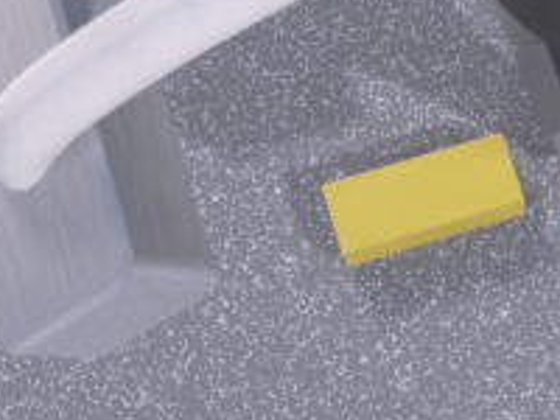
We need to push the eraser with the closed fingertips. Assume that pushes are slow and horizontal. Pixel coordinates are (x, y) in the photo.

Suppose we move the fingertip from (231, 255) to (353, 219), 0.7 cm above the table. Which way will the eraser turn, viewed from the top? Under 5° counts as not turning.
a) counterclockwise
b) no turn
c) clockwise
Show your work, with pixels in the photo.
In the photo, it goes mostly right.
The center of mass is at (424, 200).
The push's line passes through the center of mass.
Pushing right, through the center of mass, slides it with almost no turn.
Answer: b
